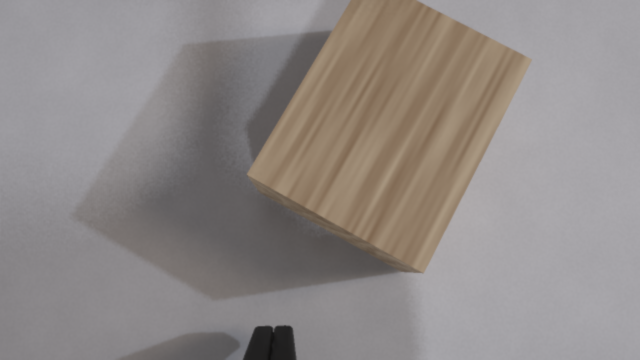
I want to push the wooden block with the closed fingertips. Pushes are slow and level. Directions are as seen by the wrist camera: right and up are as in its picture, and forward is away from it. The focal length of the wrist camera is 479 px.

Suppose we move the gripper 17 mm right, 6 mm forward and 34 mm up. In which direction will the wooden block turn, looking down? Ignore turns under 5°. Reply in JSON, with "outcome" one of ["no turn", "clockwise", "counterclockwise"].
{"outcome": "no turn"}

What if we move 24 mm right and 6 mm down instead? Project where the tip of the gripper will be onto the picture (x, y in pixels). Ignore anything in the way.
(370, 358)
